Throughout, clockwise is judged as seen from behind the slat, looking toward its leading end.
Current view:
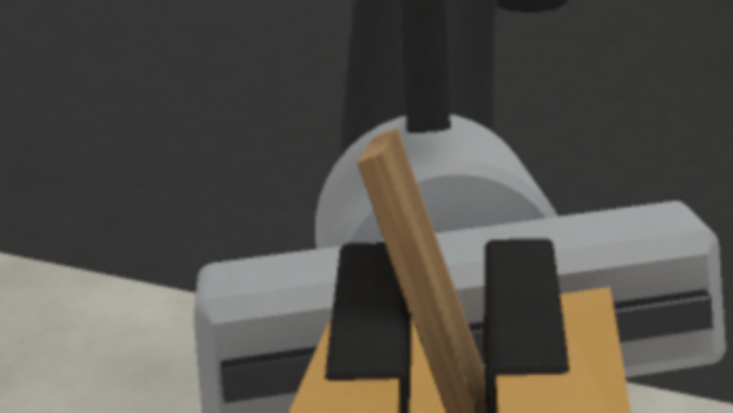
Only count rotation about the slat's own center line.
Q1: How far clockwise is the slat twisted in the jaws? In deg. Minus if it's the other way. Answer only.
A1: -20
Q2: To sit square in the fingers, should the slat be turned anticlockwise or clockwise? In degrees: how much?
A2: 20° clockwise
